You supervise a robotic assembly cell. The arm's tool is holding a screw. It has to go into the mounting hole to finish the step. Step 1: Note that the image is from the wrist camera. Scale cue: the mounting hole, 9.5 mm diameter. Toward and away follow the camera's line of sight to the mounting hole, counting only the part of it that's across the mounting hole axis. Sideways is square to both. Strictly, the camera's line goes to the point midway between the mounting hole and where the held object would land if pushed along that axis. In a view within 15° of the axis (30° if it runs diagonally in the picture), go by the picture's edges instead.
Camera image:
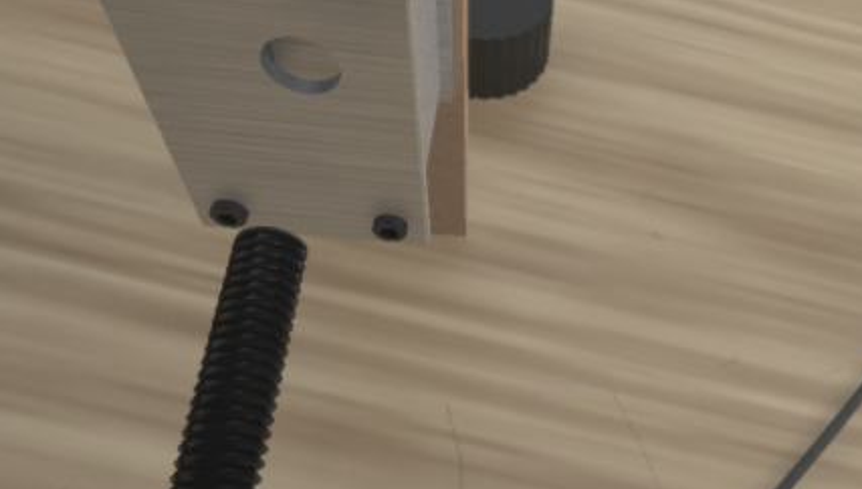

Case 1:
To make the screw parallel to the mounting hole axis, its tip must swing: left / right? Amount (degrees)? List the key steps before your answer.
Tip at (272,244)
20 mm back along its center line: (231,415)
If it were straight, that would be at (223,415)
The difference has a component of 7.8 px right
At about 11.07 px/mm, that's 7.8 / 11.07 = 0.7 mm
Its tail end leans asin(0.7 / 20) = 2° that way, so its tip points left
=> right, 2°

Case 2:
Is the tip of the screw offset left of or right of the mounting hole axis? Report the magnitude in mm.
right, 2.5 mm

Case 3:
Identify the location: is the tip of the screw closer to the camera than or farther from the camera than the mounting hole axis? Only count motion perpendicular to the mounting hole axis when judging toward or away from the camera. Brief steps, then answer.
Tip at (272,244), mounting hole at (300,66)
Gap along the axis ≈ 23.5 mm
Pushed straight in, it lands at (316,88)
Its miss has a component of 16.4 px farther from the camera
Scale that way ≈ 5.39 px/mm
Offset = 16.4 / 5.39 = 3.0 mm
=> farther
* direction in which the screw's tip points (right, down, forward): [-0.02, -0.84, 0.55]
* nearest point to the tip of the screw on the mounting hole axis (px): (252,224)
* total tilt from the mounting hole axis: 2°
